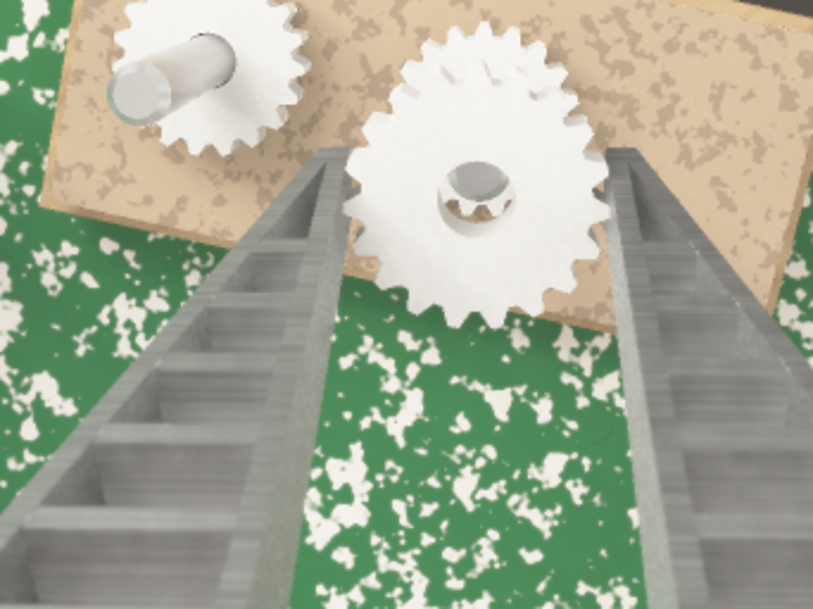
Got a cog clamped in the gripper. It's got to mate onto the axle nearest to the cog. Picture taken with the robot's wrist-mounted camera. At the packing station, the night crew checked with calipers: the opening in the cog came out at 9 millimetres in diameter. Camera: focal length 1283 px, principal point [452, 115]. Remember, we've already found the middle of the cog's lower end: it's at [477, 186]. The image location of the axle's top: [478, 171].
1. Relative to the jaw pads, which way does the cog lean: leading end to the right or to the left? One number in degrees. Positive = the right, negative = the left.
0

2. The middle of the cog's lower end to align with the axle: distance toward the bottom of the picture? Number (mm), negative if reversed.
0.0

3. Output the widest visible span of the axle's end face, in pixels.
47 px

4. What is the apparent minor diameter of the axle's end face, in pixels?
46 px

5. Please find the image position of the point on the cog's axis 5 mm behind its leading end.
[476, 195]

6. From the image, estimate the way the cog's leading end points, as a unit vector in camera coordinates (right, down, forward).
[0.03, -0.15, 0.99]

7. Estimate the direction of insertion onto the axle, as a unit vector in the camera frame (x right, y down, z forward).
[0.04, -0.15, 0.99]

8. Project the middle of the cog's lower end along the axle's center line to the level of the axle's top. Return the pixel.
[478, 171]
